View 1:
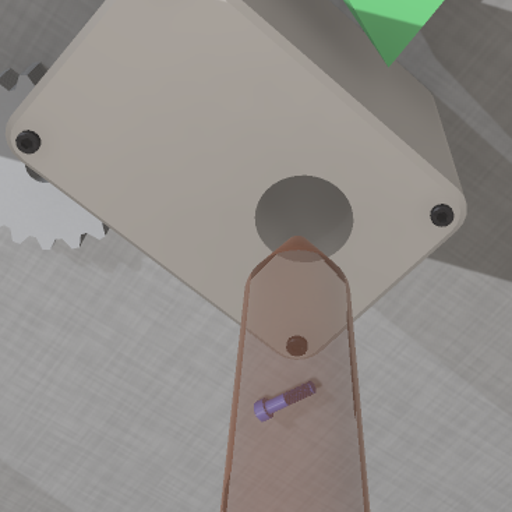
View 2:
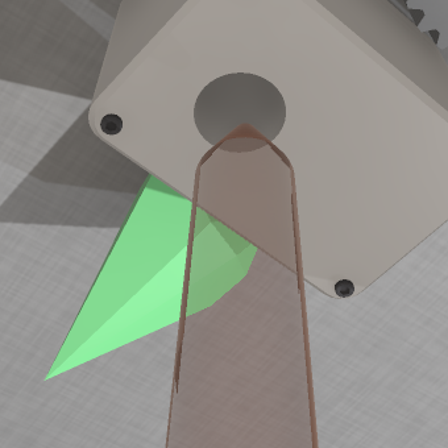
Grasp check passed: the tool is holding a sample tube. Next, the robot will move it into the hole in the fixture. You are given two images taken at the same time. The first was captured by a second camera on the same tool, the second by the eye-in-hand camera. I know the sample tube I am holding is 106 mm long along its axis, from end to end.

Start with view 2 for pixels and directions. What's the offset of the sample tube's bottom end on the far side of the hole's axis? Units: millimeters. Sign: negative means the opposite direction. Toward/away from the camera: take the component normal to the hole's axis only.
-0.7

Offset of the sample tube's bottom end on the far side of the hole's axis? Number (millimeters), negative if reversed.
-0.7

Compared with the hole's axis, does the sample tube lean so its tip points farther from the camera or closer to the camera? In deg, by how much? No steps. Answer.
Farther, 0.8°

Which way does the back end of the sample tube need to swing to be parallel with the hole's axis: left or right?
Right

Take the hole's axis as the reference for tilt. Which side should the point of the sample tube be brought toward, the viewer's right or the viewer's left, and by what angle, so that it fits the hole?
The viewer's left, 1.9°
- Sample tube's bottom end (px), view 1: (297, 246)
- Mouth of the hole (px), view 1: (304, 219)
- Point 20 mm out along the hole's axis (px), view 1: (300, 275)
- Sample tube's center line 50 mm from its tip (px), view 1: (295, 446)
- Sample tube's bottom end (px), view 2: (245, 132)
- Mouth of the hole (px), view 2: (239, 113)
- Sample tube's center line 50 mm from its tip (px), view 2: (243, 323)
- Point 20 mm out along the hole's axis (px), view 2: (242, 169)
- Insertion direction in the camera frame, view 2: [-0.03, -0.42, 0.91]
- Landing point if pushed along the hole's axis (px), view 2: (244, 110)
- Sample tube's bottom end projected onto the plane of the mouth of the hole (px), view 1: (299, 223)
